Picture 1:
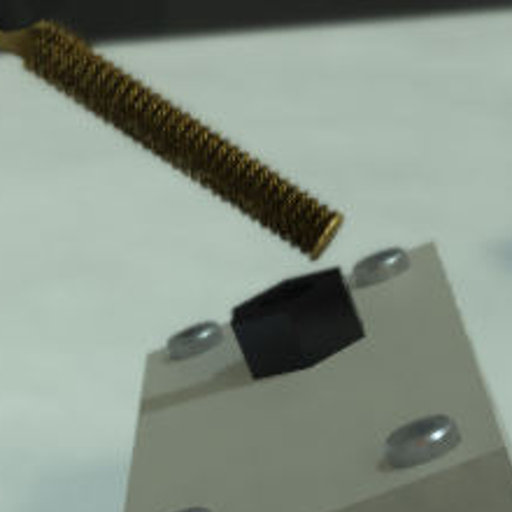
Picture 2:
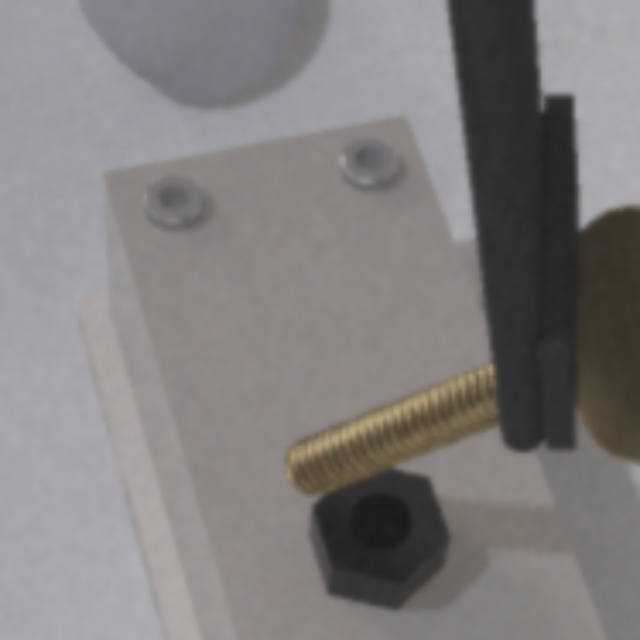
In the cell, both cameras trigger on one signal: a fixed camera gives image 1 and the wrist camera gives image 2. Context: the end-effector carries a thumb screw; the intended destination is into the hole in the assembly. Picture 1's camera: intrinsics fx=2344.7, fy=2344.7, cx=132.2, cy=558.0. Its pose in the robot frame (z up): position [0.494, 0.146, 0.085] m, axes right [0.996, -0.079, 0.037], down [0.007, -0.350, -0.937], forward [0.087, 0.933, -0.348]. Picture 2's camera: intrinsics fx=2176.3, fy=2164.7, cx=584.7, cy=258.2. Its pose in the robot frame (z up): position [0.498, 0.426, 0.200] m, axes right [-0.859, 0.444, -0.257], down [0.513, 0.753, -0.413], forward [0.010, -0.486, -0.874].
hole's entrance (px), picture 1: (285, 295)
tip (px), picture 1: (329, 239)
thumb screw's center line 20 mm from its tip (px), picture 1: (137, 111)
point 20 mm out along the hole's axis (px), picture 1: (199, 83)
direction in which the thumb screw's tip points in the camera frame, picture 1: [0.82, 0.57, -0.12]
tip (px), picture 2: (305, 468)
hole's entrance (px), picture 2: (381, 521)
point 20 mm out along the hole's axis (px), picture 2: (400, 404)
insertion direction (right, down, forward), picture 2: [-0.15, 0.55, 0.82]
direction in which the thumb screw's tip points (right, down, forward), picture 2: [-0.74, 0.32, 0.59]
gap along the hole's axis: 0.0042 m
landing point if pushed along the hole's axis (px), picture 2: (303, 492)
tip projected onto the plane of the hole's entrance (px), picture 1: (347, 283)

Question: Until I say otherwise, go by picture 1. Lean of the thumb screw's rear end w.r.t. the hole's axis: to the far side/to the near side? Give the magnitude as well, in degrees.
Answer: 22 degrees to the far side

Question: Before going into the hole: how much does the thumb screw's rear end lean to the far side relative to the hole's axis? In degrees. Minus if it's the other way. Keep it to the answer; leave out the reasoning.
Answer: 22

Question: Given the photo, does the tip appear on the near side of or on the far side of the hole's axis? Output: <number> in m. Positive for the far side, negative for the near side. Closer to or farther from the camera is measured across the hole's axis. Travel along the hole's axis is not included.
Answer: -0.0047

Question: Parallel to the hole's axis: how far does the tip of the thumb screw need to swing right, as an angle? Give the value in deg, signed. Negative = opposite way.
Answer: -34

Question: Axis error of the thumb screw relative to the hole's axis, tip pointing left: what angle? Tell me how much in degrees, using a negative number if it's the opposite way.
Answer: -34
